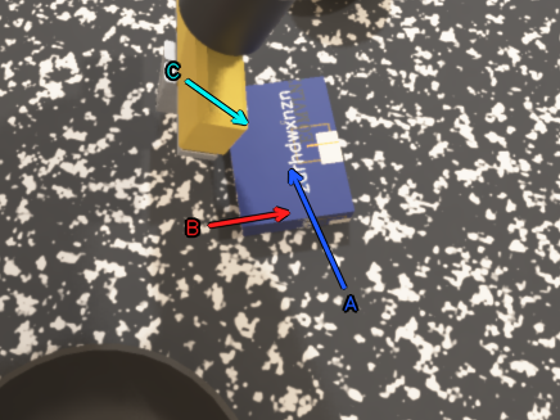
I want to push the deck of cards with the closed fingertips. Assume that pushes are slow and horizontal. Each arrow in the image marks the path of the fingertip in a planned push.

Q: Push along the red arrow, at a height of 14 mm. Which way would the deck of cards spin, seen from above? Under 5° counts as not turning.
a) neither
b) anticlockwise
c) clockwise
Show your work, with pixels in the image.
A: The push goes from [210, 225] to [286, 212].
In the image, it goes mostly right.
The center of mass is at [284, 154].
The push's line passes below the center of mass.
Pushing right, below the center of mass, turns it counterclockwise.
Answer: b
